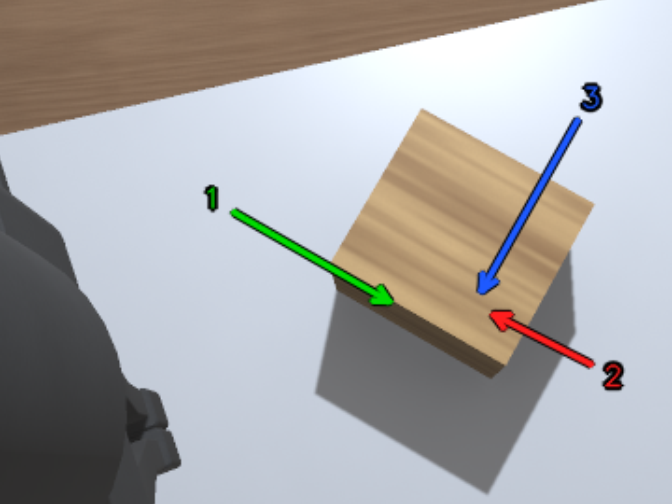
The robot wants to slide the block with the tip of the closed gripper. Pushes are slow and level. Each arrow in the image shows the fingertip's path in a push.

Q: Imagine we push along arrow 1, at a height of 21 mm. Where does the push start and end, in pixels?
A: From (234, 212) to (389, 301)

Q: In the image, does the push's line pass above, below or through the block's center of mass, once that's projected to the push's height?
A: Below it

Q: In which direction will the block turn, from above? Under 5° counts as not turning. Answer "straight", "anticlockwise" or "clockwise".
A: anticlockwise
